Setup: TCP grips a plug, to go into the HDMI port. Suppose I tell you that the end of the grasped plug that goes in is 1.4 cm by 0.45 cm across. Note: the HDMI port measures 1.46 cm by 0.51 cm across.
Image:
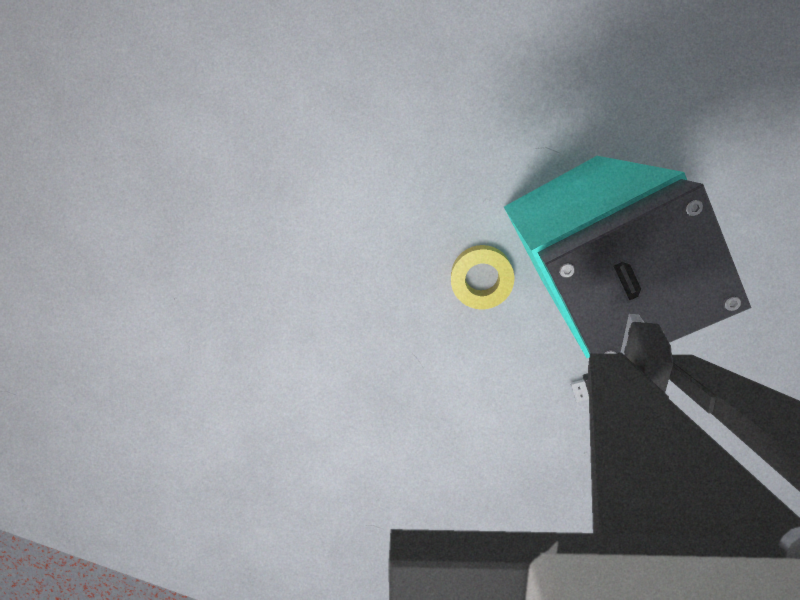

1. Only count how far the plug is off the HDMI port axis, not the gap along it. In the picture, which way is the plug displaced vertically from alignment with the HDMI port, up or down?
Down
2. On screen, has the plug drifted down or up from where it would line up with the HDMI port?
Down
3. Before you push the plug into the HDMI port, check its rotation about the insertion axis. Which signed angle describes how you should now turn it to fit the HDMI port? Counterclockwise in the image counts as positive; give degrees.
+31°
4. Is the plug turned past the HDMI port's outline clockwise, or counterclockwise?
clockwise
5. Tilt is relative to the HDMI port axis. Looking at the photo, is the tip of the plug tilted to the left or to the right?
To the right.
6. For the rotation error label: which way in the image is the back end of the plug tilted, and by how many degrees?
Left, 7°
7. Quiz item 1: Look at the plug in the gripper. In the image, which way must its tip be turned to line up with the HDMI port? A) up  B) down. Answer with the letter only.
B
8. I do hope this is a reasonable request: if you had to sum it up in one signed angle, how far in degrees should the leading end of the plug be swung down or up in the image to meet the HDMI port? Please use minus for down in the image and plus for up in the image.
-5°
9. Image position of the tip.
[632, 334]
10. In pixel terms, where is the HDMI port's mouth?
[628, 280]
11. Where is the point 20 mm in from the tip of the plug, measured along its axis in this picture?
[647, 371]
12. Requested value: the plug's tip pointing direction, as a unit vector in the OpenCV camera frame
[0.22, -0.42, 0.88]
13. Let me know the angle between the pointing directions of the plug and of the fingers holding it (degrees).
14°
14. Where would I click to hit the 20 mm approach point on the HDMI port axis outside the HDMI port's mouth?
[650, 299]
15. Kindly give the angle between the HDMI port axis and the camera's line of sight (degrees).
26°
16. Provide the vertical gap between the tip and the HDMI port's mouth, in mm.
28.2 mm
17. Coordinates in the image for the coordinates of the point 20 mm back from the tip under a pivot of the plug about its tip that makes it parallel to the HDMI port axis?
[659, 366]
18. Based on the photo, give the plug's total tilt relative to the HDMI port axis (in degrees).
9°
